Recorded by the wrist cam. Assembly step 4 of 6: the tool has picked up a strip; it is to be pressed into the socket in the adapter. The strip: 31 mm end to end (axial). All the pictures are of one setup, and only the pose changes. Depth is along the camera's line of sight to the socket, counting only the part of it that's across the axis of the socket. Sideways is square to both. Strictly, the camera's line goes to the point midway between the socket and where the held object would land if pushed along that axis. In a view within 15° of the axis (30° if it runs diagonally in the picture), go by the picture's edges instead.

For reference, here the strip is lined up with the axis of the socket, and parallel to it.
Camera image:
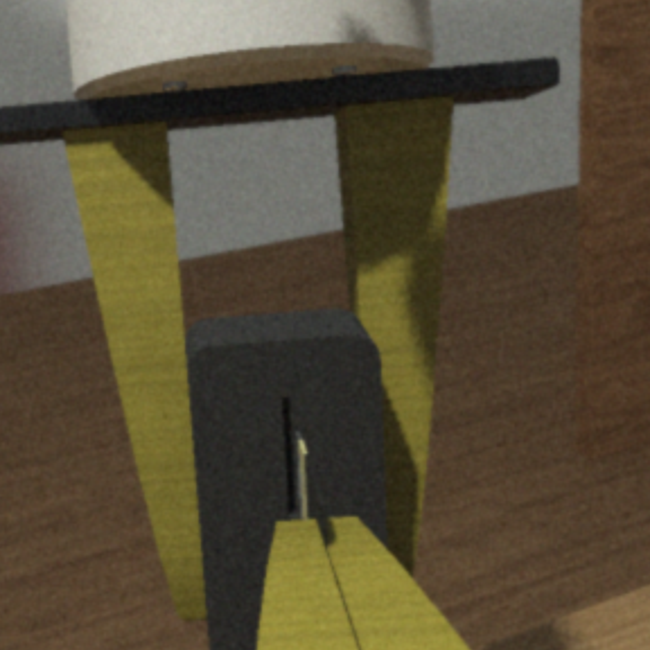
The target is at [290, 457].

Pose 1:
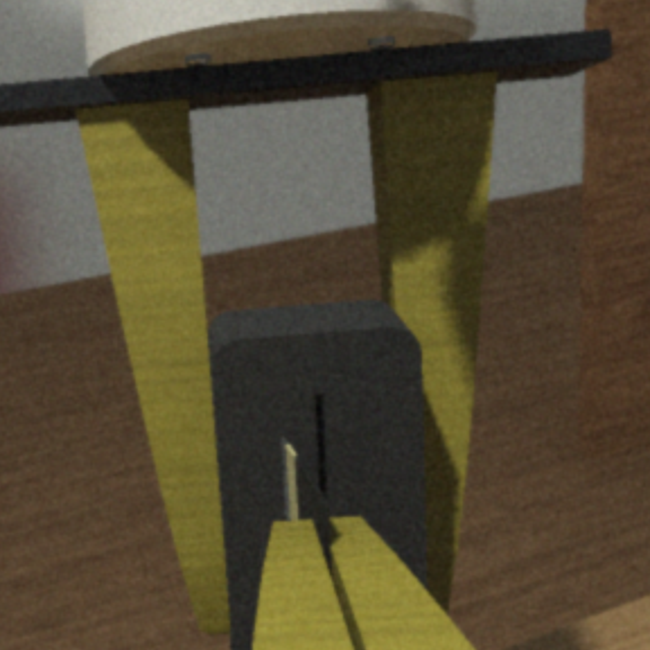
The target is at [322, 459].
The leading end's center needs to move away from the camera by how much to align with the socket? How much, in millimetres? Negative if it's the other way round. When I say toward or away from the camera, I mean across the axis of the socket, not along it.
-4.4
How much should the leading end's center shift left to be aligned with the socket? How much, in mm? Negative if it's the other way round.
-8.7
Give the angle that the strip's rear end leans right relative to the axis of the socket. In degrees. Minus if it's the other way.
6.9
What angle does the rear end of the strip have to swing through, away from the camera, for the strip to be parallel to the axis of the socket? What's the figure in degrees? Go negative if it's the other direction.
1.7
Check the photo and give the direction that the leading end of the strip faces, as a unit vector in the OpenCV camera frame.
[-0.07, -0.18, 0.98]

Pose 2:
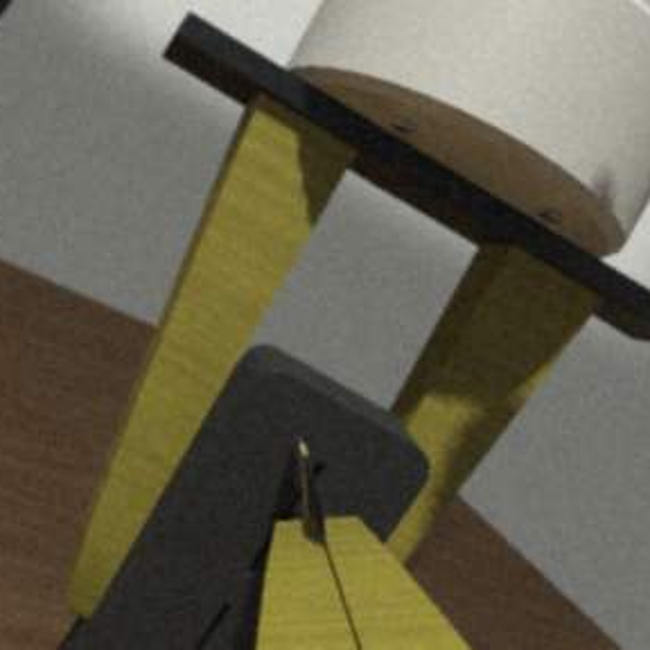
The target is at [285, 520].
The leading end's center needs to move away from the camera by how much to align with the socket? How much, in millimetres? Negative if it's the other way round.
3.5
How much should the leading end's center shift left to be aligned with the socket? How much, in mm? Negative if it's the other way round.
4.5
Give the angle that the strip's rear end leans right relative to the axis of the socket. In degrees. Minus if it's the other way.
-1.9
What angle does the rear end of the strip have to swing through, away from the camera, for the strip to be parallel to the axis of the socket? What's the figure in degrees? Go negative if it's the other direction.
2.2
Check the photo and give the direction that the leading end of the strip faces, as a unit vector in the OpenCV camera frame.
[0.05, -0.18, 0.98]

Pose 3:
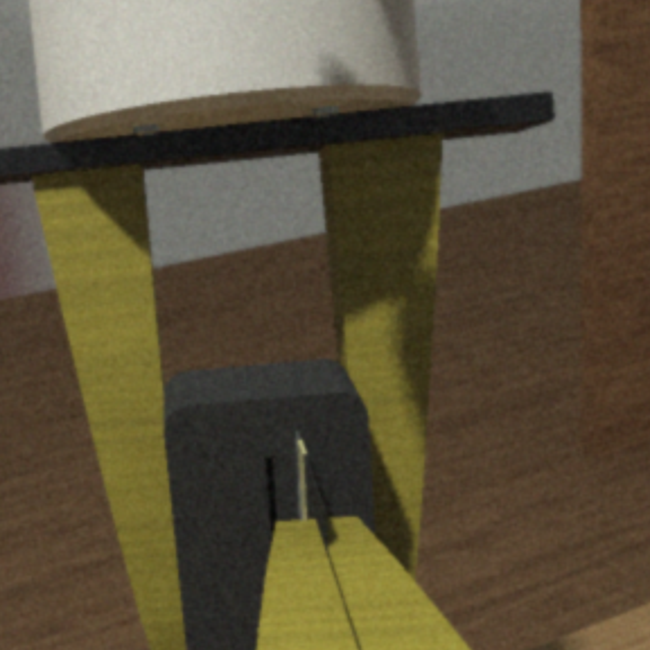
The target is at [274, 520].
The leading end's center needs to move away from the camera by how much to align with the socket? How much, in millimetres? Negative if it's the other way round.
5.8
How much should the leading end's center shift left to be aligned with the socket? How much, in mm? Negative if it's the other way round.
5.9
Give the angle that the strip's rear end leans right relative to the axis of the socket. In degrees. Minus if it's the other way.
0.3
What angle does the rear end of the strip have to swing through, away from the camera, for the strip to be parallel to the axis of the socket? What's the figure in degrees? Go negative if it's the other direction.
-0.4
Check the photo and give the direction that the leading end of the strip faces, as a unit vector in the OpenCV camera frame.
[0.03, -0.25, 0.97]

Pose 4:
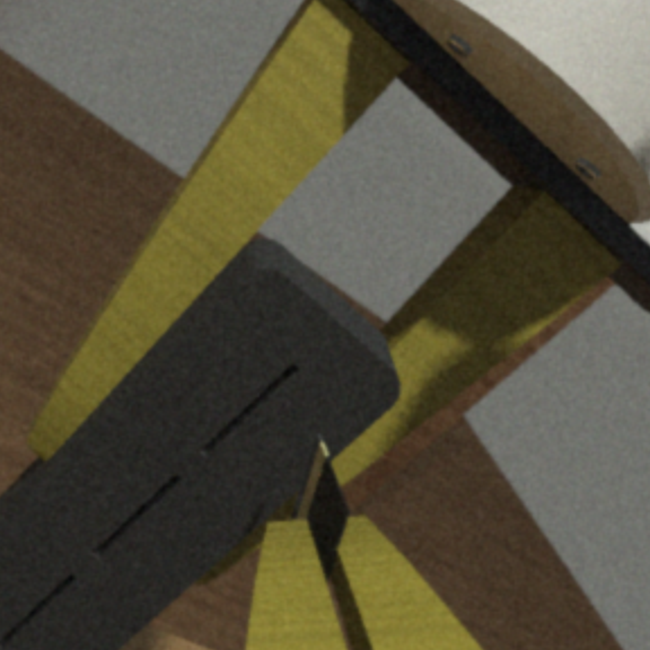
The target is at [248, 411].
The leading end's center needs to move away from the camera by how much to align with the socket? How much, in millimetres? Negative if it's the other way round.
-12.3
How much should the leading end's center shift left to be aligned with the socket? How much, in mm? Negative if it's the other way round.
8.8
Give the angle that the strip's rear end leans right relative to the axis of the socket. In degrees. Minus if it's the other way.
4.9
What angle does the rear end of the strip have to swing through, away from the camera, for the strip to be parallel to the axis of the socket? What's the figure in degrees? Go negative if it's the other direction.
4.6
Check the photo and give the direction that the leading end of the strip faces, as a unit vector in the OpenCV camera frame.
[0.03, -0.24, 0.97]
